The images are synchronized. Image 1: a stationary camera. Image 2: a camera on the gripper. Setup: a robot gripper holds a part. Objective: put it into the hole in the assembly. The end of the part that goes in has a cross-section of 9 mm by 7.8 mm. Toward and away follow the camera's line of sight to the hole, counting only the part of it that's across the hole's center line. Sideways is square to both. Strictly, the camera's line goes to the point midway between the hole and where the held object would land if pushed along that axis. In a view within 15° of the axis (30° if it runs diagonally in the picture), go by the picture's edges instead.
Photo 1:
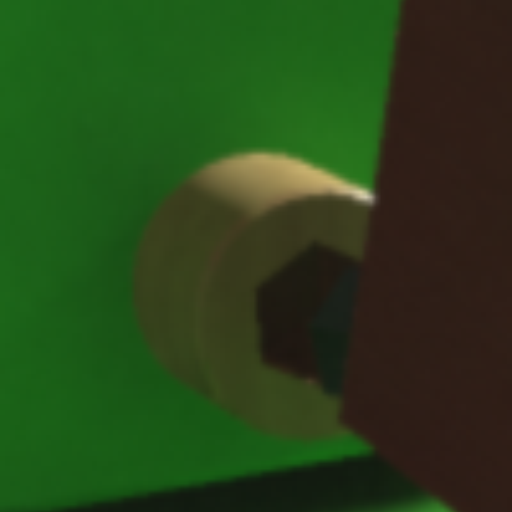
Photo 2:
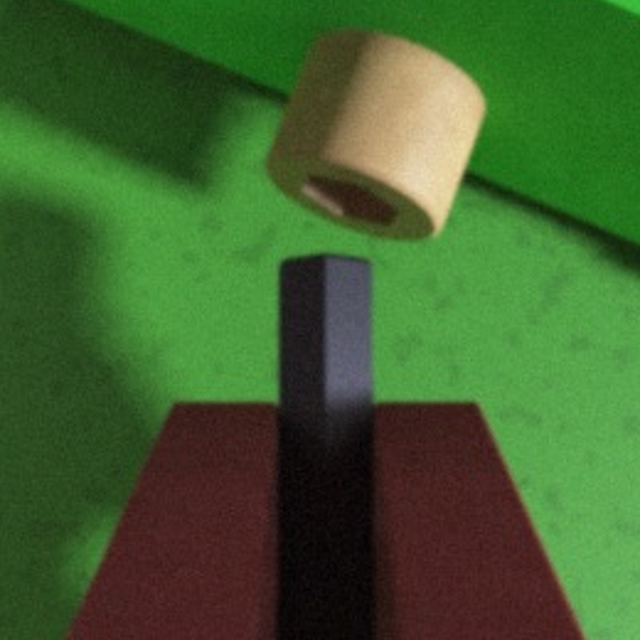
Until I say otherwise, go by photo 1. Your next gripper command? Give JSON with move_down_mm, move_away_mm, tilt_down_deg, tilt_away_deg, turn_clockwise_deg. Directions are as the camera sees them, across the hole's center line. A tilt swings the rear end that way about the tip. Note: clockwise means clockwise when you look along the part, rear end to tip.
{"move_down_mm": 0.1, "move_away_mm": 0.1, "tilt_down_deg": 13, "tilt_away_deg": -17, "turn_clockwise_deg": 10}
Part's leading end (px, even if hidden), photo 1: [356, 334]
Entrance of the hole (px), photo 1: [320, 315]
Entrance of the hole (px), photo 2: [350, 201]
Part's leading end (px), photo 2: [325, 263]
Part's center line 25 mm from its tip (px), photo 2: [325, 563]
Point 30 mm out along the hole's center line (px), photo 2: [222, 530]
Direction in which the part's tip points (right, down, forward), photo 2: [0.00, -0.98, 0.19]
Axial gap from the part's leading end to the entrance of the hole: 0.60 cm
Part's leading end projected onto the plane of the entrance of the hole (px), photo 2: [350, 200]
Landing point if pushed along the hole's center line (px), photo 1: [319, 314]

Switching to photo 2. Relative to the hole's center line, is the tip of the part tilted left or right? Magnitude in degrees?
Left, 21°

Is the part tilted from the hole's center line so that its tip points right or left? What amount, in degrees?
Left, 21°
